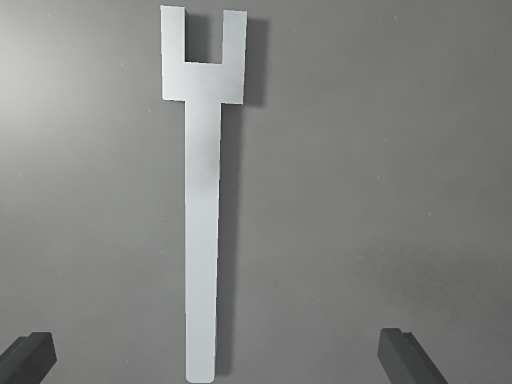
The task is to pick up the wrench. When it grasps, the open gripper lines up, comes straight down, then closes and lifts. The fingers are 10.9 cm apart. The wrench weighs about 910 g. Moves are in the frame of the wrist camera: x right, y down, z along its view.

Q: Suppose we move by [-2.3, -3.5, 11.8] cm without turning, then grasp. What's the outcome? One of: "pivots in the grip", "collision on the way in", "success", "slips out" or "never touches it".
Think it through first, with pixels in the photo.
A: Open fingertips: [131, 215] and [282, 214]
Their height above the table: 2.0 cm
Way in: clear.
Between the pads: nothing. They close 0.5 cm short of it.
Answer: never touches it

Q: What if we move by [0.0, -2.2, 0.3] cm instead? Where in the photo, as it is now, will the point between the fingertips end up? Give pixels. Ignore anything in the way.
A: [219, 276]

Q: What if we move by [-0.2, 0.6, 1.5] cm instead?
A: [219, 339]

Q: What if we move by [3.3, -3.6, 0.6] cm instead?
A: [312, 235]
